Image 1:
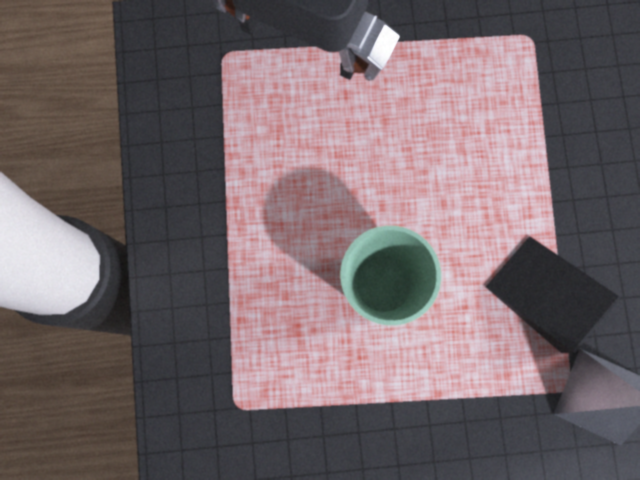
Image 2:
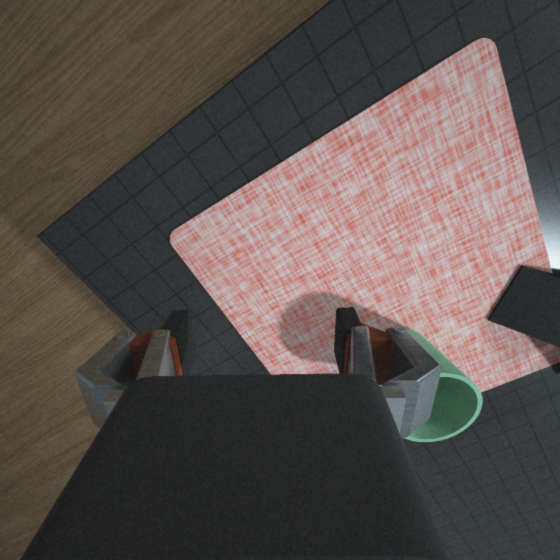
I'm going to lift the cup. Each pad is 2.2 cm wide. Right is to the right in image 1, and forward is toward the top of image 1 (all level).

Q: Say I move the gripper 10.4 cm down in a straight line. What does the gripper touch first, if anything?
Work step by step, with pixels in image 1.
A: Path of the gripper's tip: [303, 39] to [307, 94]
Height above the table: 12.9 cm to 2.5 cm
Nothing is in the way.
Answer: Nothing
